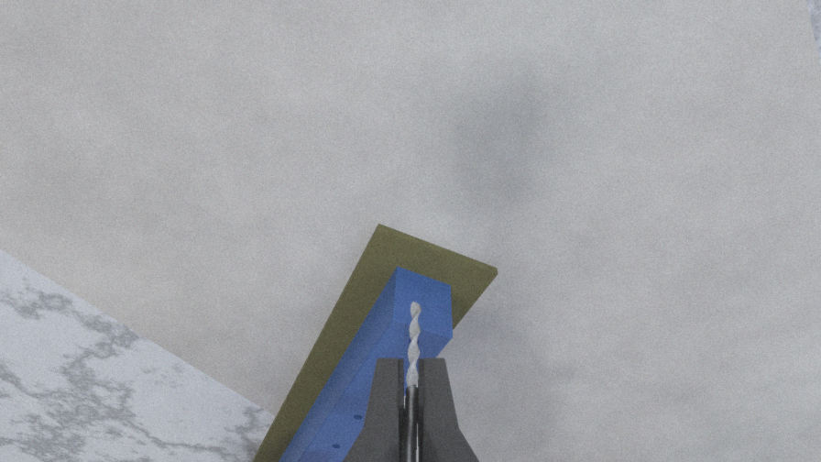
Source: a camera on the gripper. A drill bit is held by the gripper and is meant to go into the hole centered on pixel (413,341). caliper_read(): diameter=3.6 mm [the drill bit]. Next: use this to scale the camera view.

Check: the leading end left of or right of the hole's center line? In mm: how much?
0 mm
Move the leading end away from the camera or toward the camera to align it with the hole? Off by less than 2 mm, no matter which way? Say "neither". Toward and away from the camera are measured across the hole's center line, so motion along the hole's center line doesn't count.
Away
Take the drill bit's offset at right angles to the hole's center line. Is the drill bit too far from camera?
No
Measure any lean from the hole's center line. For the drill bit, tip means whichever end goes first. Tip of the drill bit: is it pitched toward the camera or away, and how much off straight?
Away, 3°
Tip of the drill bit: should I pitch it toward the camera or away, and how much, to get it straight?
Toward, 3°
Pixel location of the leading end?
(416, 304)
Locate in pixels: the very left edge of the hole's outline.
(408, 341)
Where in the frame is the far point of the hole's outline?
(413, 345)
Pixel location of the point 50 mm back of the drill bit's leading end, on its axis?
(409, 451)
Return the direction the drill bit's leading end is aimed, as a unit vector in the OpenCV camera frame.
[0.04, -0.59, 0.81]
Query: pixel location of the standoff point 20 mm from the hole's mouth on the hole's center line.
(411, 391)
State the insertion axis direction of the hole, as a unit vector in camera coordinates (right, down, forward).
[0.03, -0.63, 0.78]
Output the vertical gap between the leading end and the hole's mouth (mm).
1 mm
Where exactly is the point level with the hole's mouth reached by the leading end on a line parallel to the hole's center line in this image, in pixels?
(416, 302)
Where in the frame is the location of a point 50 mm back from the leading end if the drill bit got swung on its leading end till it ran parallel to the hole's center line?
(411, 456)
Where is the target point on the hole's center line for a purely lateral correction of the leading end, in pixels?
(413, 343)
